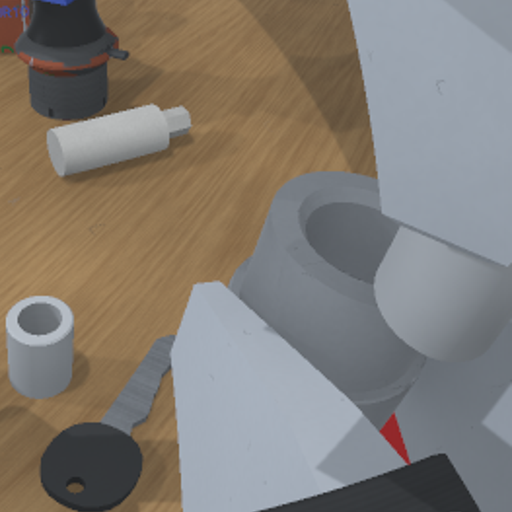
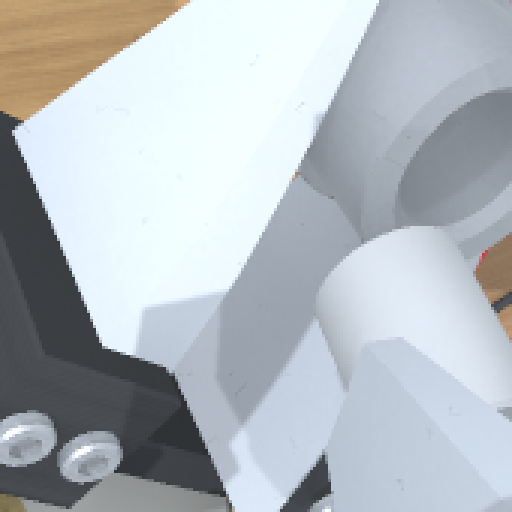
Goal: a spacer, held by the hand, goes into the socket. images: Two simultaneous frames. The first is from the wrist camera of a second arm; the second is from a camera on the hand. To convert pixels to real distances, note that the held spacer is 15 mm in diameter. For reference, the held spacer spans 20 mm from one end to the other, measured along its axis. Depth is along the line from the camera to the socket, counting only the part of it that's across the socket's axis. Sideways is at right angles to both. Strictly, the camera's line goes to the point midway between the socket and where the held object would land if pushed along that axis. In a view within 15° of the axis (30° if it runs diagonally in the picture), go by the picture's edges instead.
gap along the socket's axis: 1 mm
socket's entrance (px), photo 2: (476, 170)
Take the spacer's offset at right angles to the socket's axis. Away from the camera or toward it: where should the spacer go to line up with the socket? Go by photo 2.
Toward it
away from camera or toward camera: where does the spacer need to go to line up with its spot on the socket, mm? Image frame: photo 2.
toward camera, 3 mm
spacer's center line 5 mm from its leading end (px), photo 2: (406, 323)
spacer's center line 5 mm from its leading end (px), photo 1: (460, 266)
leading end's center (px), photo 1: (437, 302)
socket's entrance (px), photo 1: (370, 233)
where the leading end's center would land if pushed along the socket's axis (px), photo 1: (431, 313)
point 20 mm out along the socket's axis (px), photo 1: (432, 69)
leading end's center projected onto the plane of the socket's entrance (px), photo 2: (380, 273)
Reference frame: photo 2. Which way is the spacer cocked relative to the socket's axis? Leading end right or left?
right
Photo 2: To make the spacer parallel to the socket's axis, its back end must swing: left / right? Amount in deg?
right, 5°
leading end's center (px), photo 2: (387, 283)
